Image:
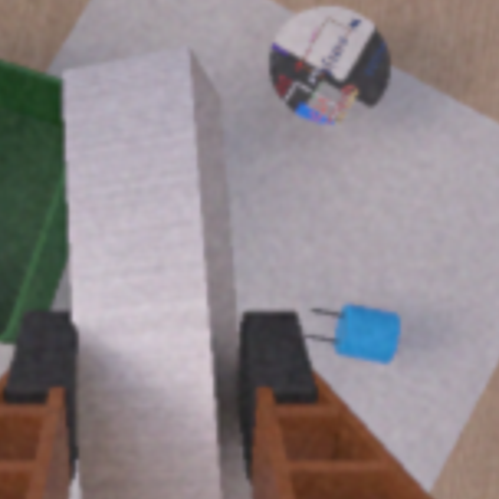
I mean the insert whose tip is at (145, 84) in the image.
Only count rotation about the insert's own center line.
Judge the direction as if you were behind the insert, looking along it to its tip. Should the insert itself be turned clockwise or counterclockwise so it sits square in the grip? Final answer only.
clockwise
